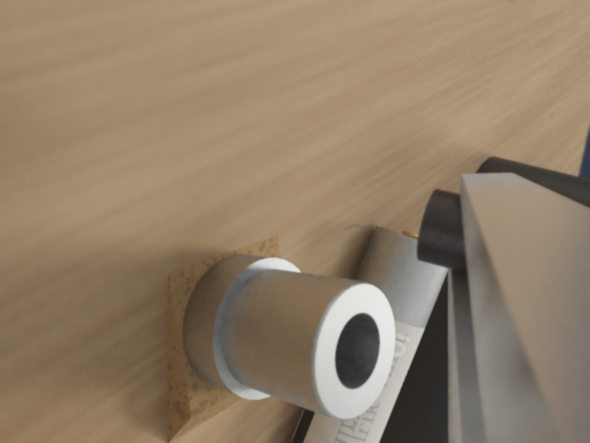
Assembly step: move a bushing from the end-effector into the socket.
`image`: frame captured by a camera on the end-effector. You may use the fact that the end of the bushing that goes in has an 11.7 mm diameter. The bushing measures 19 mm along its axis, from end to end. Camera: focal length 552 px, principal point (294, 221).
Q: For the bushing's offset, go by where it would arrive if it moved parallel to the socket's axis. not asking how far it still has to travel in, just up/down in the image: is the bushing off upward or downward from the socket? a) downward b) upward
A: b
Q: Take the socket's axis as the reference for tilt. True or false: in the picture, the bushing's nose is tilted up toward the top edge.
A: True
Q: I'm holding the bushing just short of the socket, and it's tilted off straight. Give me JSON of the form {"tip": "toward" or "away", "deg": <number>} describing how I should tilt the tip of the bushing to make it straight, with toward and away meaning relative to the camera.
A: {"tip": "away", "deg": 20}
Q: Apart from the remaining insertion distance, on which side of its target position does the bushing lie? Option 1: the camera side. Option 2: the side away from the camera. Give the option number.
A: 2
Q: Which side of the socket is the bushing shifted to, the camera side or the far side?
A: The far side, 1.9 mm.
